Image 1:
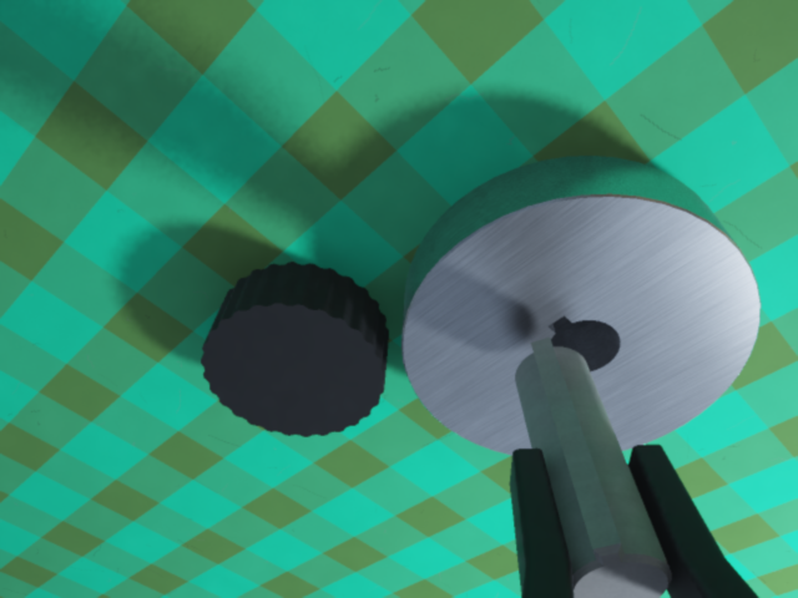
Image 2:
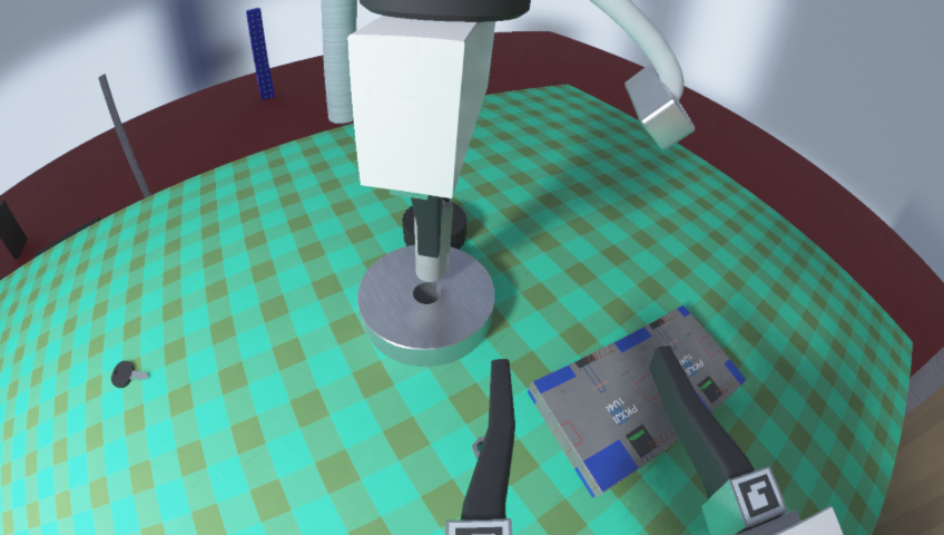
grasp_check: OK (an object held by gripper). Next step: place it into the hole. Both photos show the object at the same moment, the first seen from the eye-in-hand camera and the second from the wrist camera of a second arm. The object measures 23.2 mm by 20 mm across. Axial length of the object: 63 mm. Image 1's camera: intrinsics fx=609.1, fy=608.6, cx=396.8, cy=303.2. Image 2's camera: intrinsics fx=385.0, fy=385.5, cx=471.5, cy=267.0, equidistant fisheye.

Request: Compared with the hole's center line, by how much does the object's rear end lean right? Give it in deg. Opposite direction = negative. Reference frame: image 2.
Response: 1.9

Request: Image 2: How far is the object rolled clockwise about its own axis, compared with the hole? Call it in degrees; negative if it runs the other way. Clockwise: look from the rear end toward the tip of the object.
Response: 24.1

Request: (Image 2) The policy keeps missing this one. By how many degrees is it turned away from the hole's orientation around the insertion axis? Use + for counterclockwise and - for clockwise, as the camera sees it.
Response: -24.1°

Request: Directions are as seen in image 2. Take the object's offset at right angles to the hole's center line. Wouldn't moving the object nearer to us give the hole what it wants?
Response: Yes

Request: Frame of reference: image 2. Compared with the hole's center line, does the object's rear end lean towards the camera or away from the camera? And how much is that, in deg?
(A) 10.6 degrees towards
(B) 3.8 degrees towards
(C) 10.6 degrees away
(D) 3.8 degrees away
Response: B

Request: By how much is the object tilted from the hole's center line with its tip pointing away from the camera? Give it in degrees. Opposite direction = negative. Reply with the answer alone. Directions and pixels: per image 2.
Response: 3.8
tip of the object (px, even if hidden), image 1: (550, 372)
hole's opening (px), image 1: (584, 347)
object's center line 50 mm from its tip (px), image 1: (601, 529)
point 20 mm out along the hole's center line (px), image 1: (598, 397)
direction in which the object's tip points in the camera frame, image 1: [-0.01, -0.57, 0.82]
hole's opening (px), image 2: (426, 293)
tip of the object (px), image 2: (429, 272)
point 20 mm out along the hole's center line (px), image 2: (425, 274)
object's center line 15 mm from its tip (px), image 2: (429, 258)
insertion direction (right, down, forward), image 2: [-0.05, 0.70, 0.71]
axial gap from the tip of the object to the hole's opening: 10.5 mm
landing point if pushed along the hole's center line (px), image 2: (430, 281)
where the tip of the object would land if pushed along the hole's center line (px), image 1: (544, 347)
